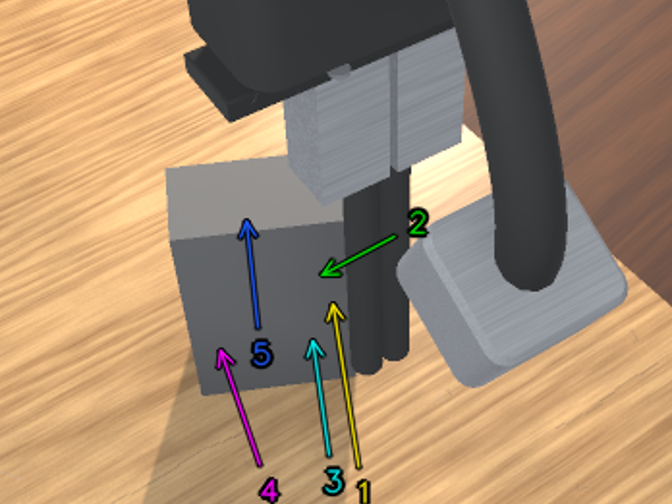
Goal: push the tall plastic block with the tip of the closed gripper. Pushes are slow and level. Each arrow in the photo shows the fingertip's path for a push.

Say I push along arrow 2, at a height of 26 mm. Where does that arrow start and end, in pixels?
From (394, 236) to (322, 274)

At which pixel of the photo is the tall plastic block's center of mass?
(266, 278)

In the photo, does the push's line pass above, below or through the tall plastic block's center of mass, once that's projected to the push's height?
Through it

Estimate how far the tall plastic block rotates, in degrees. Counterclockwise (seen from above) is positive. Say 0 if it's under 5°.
0
